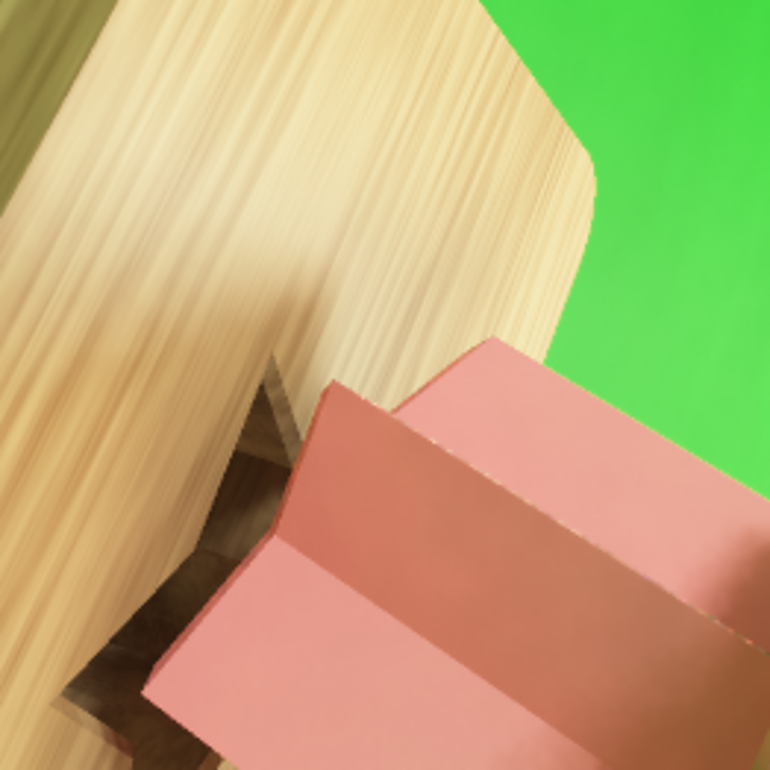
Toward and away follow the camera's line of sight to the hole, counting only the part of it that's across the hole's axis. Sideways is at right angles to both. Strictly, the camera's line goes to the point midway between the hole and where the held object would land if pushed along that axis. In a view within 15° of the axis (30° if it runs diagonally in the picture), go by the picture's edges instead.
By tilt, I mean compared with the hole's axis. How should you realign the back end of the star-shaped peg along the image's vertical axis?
Tilt it up
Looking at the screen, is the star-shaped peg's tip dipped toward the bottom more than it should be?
No
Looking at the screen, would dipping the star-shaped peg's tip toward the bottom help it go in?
Yes
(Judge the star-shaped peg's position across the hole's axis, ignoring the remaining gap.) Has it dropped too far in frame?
No
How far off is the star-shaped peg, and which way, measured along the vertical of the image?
8.2 mm toward the top
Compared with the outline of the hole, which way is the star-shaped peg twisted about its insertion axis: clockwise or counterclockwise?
It's twisted counterclockwise.
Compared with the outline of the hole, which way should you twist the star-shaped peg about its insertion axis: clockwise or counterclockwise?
Twist it clockwise.
